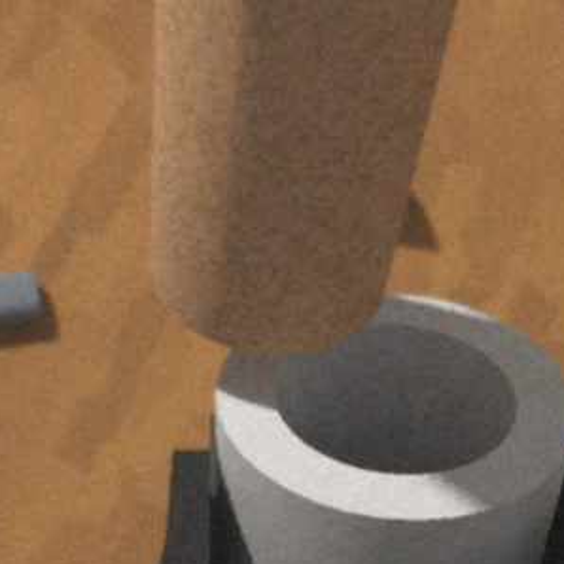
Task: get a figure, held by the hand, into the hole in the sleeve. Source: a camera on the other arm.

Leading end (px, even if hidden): [268, 270]
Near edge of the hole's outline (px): [393, 474]
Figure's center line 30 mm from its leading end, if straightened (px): [275, 10]
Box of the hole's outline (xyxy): [273, 323, 516, 474]
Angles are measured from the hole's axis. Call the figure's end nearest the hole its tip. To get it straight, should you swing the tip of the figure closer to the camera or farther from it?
closer
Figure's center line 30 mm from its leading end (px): [299, 39]
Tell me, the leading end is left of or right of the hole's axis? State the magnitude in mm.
Left, 15.4 mm
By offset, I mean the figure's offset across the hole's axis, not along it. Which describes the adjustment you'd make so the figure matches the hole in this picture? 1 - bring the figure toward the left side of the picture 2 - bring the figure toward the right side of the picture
2
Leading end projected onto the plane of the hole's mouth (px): [266, 336]
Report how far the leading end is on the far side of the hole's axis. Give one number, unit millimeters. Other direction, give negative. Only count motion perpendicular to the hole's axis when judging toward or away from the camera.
+9.4
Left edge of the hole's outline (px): [273, 385]
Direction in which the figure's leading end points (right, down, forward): [-0.06, 0.60, 0.79]
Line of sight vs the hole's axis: 52°
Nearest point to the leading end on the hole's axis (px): [402, 325]
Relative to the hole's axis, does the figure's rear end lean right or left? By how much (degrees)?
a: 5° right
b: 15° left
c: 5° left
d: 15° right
a
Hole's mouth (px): [393, 393]
